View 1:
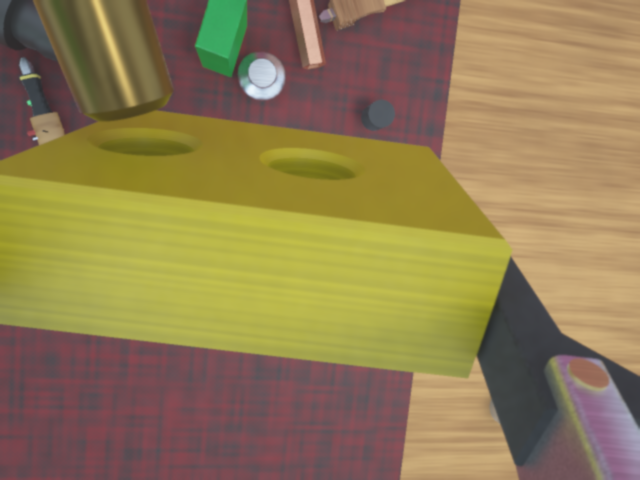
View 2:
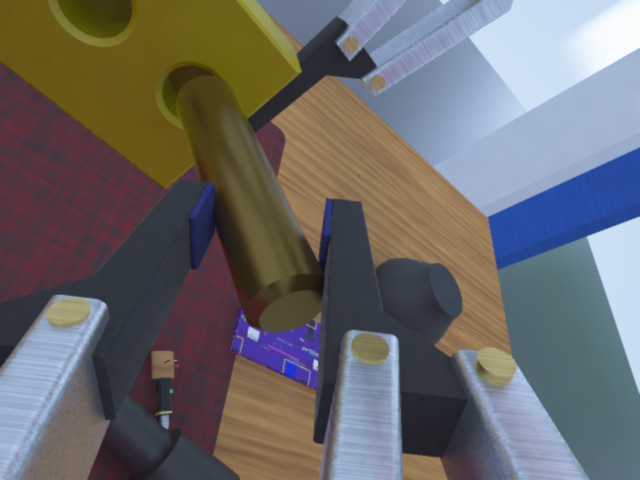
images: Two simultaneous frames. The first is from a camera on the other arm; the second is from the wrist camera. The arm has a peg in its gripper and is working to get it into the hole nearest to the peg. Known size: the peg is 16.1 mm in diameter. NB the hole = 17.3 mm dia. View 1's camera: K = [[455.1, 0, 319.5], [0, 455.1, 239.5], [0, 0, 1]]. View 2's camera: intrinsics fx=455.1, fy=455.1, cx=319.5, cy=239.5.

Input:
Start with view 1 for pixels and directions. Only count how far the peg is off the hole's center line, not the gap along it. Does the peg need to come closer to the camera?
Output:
No.
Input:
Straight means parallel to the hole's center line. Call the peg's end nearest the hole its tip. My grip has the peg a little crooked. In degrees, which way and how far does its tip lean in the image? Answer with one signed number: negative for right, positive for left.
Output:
-16.9°
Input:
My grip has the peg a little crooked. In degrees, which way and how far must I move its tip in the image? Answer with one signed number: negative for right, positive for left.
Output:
16.9°
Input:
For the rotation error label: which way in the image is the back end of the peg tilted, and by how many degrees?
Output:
Left, 16.9°
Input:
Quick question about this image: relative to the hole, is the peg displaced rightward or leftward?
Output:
It's displaced leftward.
